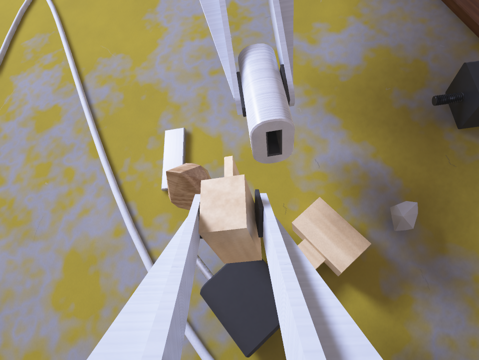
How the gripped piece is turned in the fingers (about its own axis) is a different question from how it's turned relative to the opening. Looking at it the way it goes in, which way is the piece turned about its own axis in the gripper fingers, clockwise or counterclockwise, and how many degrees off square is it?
13° counterclockwise

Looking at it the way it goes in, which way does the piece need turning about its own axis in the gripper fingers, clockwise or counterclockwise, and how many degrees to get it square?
13° clockwise

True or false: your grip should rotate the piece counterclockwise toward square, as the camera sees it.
False

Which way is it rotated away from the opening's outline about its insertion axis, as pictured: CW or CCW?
CCW

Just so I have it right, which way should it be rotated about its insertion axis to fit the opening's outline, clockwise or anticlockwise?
Clockwise

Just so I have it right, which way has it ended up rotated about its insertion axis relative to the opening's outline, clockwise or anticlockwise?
Anticlockwise

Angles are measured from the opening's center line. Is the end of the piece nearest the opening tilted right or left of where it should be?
right

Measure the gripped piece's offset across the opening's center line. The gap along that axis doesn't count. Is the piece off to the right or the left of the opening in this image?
The left
